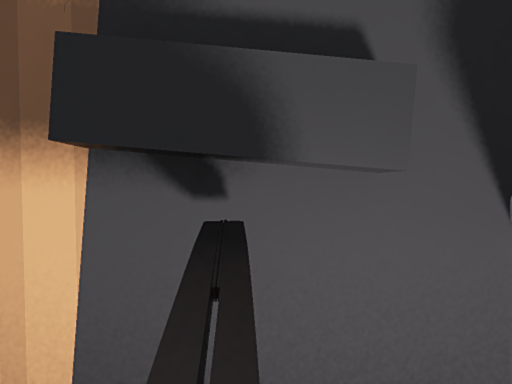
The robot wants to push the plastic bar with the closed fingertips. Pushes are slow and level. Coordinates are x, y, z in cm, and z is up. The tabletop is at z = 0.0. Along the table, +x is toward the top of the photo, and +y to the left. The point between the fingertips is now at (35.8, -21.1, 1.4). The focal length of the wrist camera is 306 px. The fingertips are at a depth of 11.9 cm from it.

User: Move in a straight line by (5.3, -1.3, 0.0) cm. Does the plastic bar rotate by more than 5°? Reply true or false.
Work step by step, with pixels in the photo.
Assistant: The push goes from (224, 226) to (257, 89).
In the photo, it goes mostly up.
The center of mass is at (235, 110).
The push's line passes right of the center of mass.
Pushing up, right of the center of mass, turns it counterclockwise.
Answer: true
